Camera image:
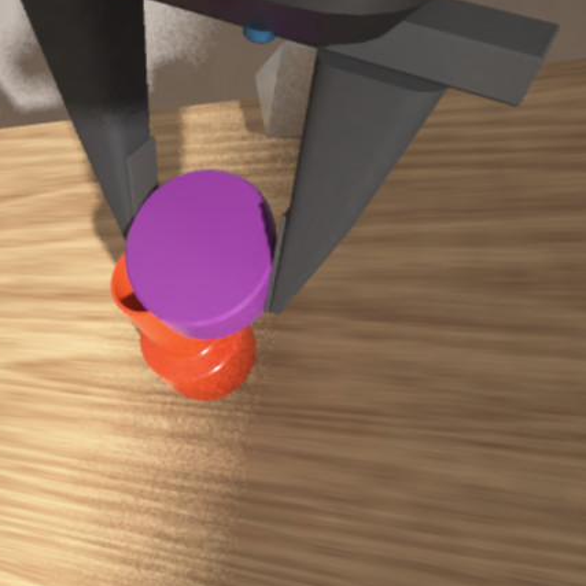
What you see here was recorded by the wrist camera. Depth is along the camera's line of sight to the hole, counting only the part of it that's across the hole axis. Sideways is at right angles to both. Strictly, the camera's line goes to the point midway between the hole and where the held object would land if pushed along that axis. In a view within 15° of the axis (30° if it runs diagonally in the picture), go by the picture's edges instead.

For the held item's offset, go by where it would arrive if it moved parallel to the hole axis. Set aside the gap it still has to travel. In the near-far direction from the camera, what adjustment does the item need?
Move it farther from the camera.
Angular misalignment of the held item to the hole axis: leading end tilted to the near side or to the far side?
far side
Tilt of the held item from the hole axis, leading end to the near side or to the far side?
far side
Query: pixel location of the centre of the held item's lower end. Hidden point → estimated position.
(228, 300)
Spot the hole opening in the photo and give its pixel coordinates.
(148, 276)
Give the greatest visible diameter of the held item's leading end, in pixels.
66
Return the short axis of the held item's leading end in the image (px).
61
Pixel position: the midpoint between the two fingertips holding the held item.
(210, 272)
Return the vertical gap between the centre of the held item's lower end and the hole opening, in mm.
6.9
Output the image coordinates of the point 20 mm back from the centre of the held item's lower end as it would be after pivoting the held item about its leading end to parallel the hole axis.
(211, 268)
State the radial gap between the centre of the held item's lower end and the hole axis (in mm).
39.5
